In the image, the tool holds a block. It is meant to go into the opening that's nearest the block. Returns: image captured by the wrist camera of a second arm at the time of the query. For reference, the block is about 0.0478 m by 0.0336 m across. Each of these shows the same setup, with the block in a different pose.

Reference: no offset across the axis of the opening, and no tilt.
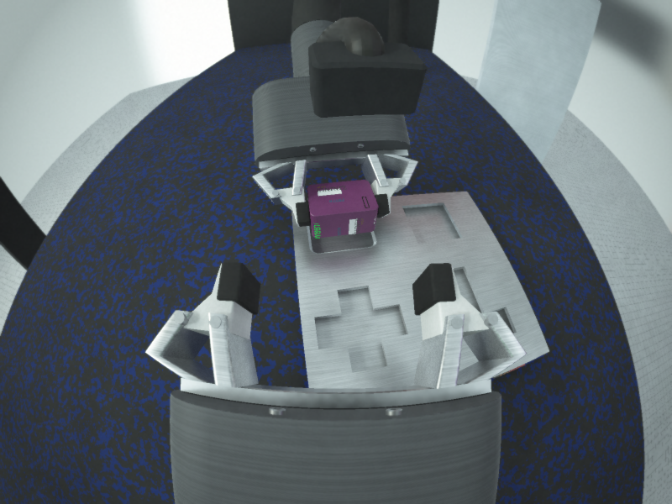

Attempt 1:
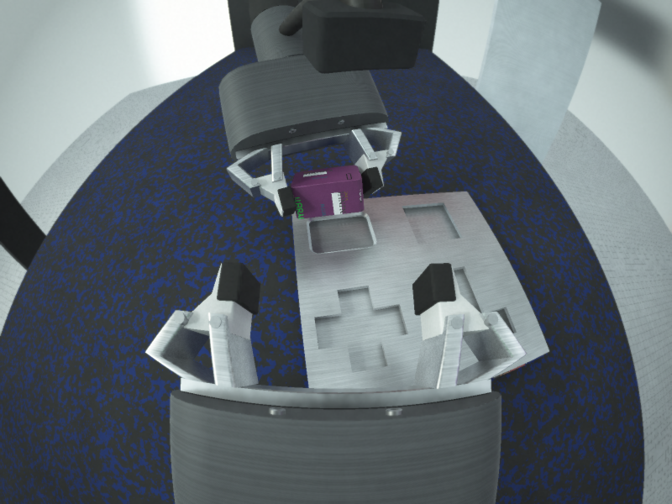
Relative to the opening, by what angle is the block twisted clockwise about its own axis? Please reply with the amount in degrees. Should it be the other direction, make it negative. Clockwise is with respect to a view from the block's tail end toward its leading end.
6.1
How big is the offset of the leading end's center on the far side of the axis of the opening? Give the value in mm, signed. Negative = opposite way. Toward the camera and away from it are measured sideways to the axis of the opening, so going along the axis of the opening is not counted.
-0.2
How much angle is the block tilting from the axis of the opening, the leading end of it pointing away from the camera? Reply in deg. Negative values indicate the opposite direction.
-18.9
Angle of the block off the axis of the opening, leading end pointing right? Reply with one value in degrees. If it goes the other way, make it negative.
6.7
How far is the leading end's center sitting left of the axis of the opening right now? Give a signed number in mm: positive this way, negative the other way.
8.4
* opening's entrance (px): (340,231)
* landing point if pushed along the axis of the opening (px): (330,231)

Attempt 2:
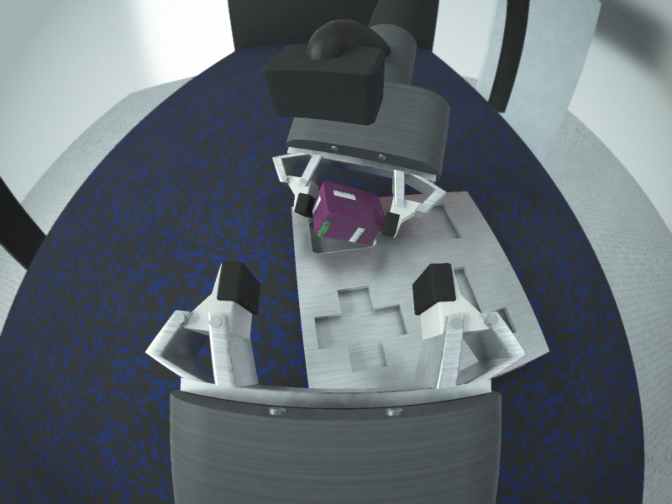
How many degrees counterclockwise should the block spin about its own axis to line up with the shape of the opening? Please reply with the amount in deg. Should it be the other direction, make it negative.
1.5
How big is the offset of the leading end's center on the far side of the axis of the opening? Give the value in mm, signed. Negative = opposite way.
-3.7
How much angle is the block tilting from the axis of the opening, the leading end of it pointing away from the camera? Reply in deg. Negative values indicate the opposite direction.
-2.5
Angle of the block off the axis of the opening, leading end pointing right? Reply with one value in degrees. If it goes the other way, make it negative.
-23.3
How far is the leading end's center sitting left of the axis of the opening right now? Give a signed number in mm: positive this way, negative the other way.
-0.8
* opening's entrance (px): (340,231)
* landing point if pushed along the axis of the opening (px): (341,234)

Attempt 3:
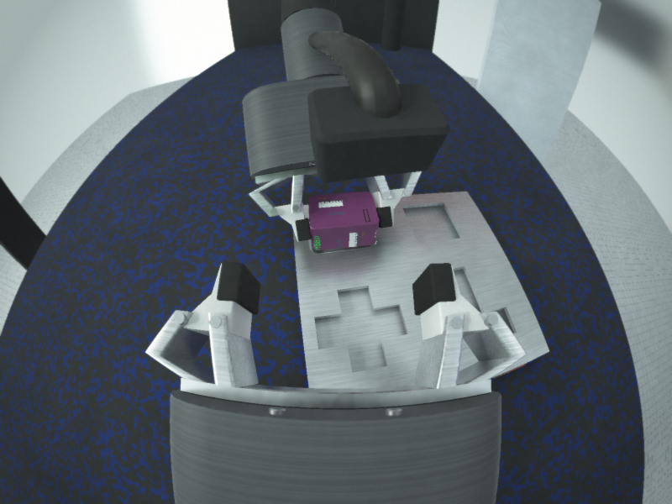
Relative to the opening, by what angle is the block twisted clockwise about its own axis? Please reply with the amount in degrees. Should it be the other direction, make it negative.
3.0
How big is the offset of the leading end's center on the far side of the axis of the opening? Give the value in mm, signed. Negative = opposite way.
-8.3
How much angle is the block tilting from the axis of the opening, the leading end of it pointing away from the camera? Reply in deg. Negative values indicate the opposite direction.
0.2
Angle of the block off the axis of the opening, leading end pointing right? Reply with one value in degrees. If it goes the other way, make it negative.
1.1
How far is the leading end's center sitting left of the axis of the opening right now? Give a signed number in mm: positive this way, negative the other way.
-1.4
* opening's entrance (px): (340,231)
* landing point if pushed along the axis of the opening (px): (342,239)

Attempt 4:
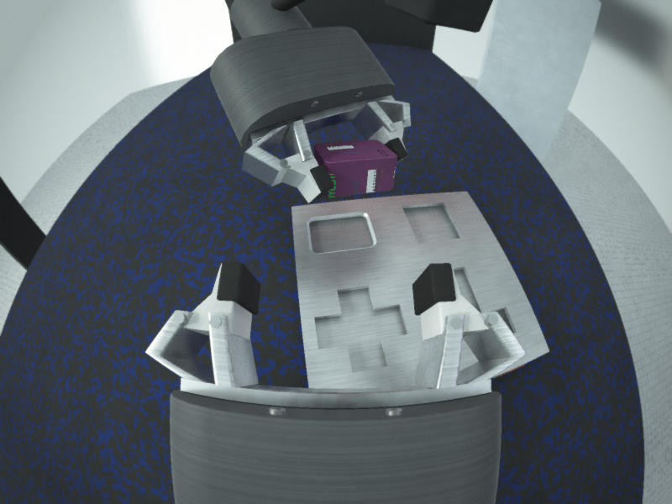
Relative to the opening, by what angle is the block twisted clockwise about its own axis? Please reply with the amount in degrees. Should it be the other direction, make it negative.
-7.9
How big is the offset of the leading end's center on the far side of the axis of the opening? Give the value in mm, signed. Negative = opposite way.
1.0
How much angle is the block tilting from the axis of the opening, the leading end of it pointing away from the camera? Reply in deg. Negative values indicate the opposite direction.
-11.3
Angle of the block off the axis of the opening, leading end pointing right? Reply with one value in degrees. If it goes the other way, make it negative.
-0.2
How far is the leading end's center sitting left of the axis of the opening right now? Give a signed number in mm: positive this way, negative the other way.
-7.7
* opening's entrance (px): (340,231)
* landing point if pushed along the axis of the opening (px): (350,231)

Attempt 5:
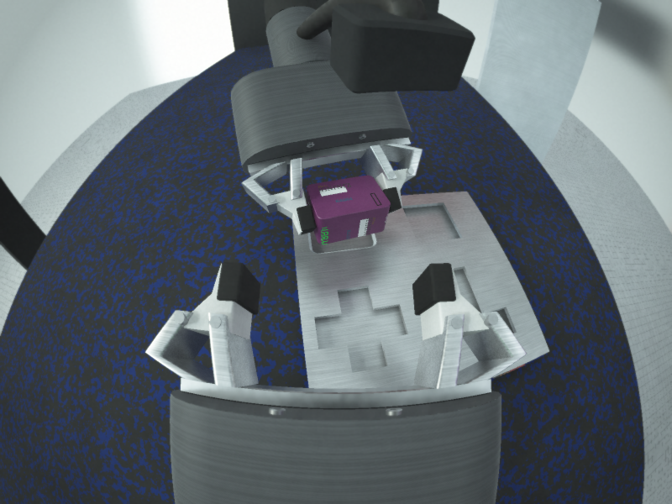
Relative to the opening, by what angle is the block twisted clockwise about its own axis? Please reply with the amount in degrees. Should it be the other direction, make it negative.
-9.1
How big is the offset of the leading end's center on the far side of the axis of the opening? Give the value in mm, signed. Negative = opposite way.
-16.2
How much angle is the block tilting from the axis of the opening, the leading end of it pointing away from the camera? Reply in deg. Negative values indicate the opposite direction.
-1.4
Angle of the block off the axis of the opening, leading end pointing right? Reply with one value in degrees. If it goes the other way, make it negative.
-2.1
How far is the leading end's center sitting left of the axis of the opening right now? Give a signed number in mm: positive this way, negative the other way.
-3.3
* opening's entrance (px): (340,231)
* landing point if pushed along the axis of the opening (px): (344,247)

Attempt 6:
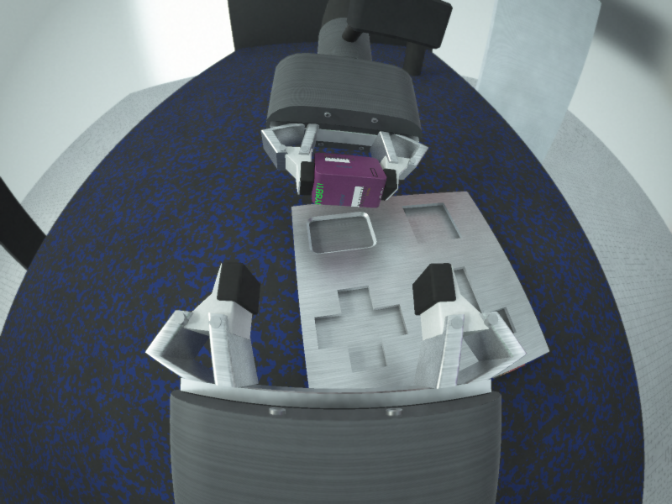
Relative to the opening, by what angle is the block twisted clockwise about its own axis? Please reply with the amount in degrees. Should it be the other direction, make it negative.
4.2
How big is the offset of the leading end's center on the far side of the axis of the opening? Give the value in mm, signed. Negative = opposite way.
5.3
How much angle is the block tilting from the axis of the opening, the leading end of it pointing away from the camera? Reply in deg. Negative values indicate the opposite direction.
-10.0
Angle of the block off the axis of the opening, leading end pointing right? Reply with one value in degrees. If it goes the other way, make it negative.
-7.3
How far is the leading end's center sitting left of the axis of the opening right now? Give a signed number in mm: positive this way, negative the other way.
-1.8
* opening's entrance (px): (340,231)
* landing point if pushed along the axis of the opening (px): (343,226)

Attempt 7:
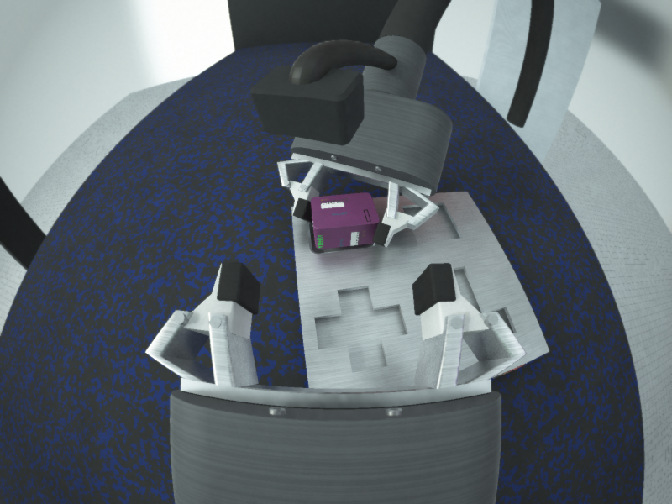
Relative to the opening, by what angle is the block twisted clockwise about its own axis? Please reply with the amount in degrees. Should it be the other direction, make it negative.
0.8
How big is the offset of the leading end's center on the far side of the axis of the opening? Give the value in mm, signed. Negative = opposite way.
-1.9
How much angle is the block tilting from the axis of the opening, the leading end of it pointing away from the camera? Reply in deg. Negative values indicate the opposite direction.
0.0
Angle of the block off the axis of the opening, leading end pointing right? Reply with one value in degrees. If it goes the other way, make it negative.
0.0
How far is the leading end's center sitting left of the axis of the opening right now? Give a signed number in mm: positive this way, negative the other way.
-2.1
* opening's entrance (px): (340,231)
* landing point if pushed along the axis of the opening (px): (343,233)
